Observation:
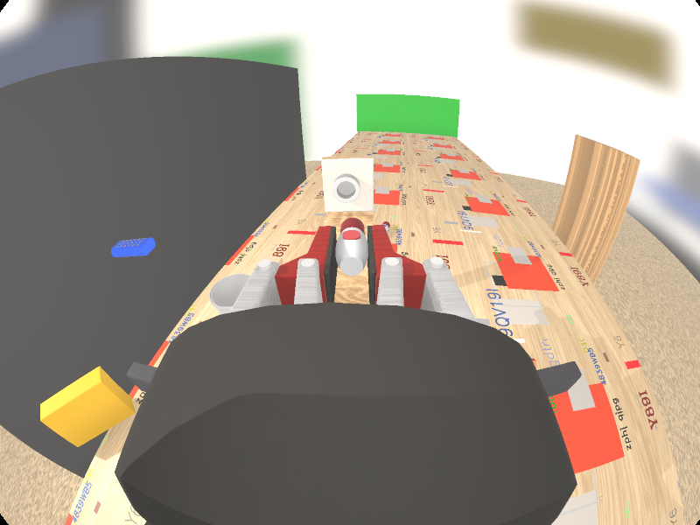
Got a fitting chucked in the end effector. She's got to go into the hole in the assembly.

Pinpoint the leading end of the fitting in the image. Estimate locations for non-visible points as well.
[352, 227]

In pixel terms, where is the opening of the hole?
[346, 190]

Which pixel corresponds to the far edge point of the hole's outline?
[345, 198]

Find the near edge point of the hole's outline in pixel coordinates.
[346, 181]

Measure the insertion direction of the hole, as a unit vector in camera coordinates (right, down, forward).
[0.01, -0.58, 0.82]

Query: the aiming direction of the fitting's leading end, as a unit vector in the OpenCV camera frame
[0.01, -0.58, 0.81]

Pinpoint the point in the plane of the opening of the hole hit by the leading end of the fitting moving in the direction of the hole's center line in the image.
[353, 192]

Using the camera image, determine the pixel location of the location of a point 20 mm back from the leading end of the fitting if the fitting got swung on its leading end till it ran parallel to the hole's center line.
[351, 249]

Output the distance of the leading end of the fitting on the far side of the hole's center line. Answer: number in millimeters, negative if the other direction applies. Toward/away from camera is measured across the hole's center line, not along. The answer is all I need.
0.8
